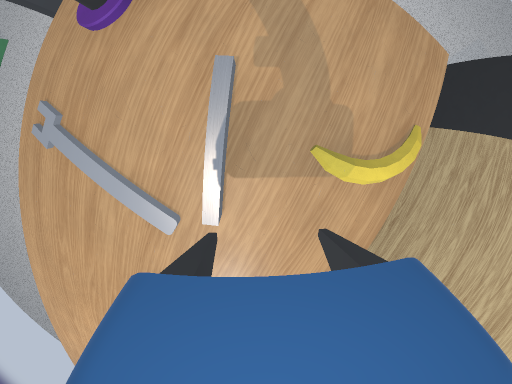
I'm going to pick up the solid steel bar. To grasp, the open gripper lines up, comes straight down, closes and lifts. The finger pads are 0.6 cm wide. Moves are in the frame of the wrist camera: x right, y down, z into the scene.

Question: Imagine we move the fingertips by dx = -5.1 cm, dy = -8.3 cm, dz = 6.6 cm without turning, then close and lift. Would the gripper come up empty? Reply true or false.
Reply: false
